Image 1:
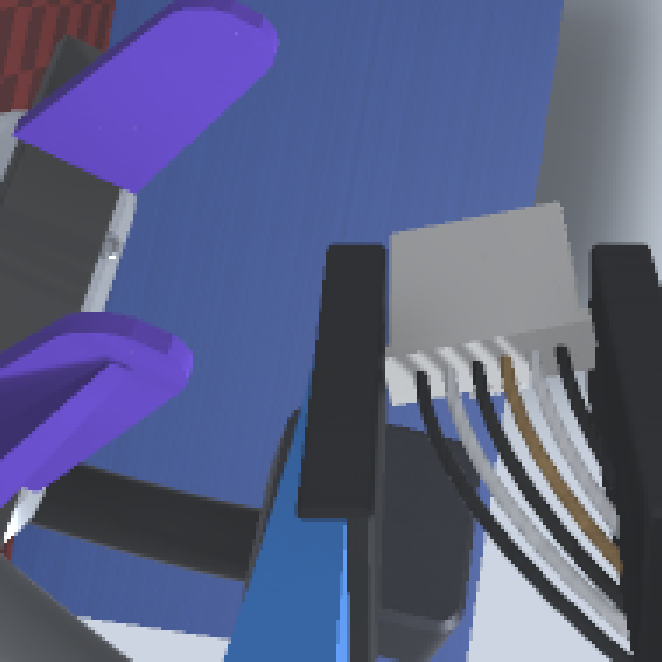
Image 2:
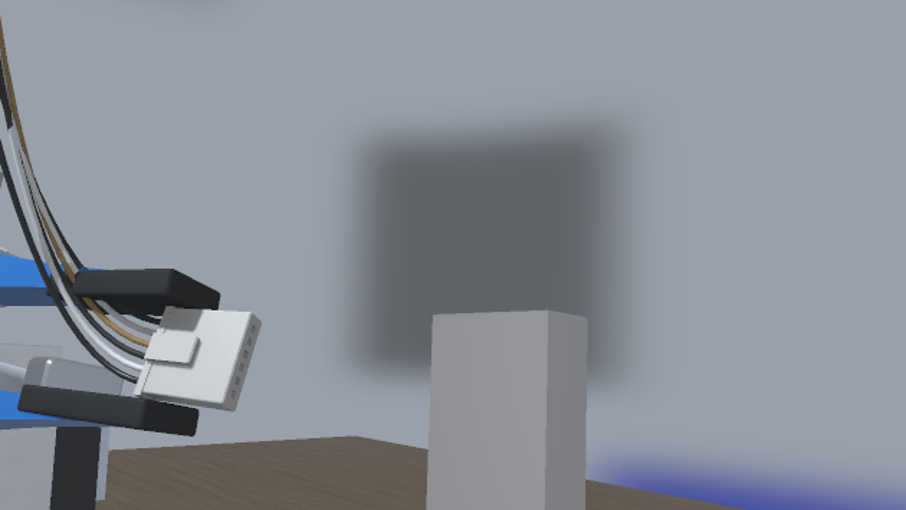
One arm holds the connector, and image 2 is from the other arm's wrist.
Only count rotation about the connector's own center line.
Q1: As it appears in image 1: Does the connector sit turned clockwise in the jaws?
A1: no
